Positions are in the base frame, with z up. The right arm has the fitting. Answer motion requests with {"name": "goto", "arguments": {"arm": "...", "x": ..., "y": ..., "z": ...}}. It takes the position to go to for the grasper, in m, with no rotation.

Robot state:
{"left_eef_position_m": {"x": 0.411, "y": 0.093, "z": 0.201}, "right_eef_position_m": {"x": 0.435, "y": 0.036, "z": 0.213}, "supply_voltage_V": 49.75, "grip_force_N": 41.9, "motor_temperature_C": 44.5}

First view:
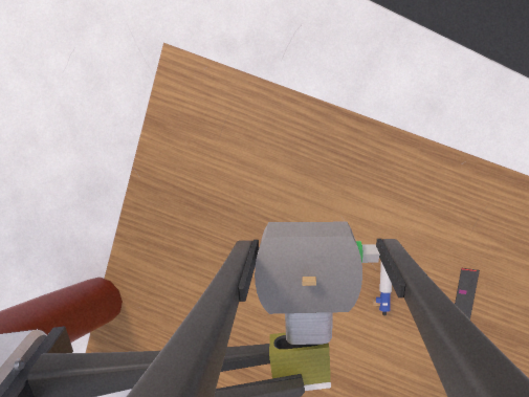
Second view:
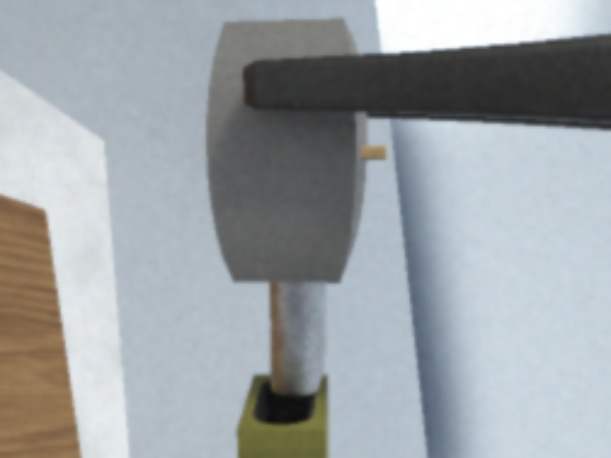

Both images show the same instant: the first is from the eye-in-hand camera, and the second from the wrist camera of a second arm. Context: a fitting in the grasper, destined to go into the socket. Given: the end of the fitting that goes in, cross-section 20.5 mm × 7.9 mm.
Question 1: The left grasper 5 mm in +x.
{"name": "goto", "arguments": {"arm": "left", "x": 0.416, "y": 0.093, "z": 0.201}}

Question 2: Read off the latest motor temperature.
44.5 C
